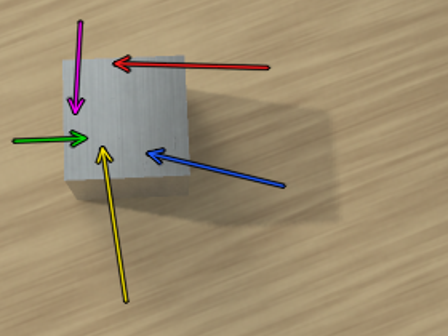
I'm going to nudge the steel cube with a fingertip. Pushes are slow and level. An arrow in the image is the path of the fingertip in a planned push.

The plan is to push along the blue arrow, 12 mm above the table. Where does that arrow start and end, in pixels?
From (283, 185) to (149, 153)

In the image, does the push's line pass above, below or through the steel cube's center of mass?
Below it

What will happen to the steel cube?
It slides, and turns clockwise by about 20° (seen from above).
